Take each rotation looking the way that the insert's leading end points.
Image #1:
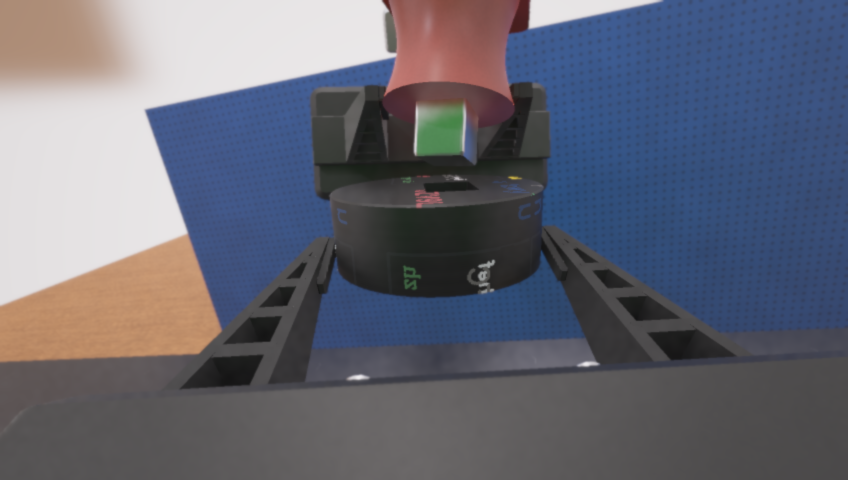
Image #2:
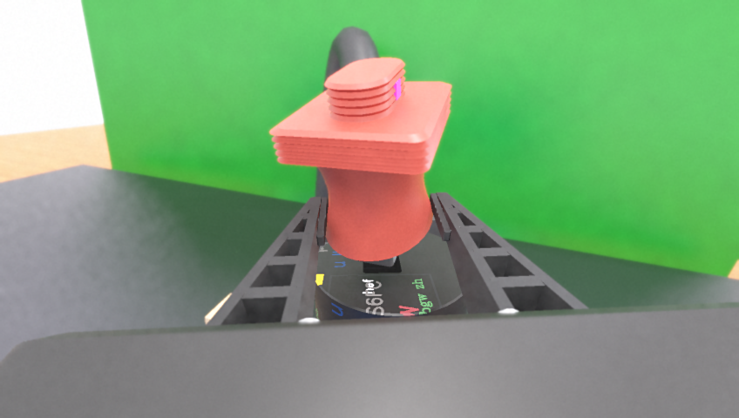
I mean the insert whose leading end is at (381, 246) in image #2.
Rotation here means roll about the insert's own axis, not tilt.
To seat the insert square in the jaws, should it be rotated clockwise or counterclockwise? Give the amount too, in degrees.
Counterclockwise, 21 degrees
